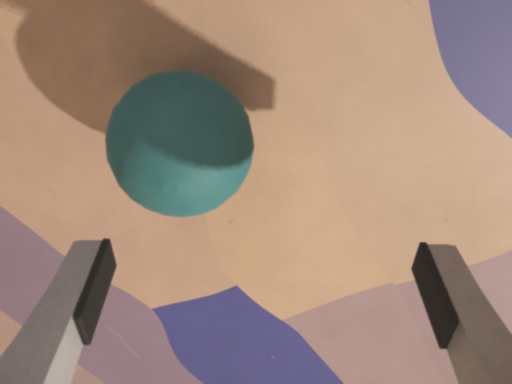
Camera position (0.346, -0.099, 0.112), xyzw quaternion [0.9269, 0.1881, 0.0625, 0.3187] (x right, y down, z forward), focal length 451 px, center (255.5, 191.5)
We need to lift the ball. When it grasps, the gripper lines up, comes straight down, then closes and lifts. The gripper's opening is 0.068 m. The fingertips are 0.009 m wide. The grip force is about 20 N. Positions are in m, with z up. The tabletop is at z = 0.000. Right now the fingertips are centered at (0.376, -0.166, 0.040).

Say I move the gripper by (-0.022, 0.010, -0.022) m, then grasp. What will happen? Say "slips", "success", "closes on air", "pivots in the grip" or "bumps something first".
success

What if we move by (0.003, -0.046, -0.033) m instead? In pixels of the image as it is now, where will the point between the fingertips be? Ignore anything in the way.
(217, 272)
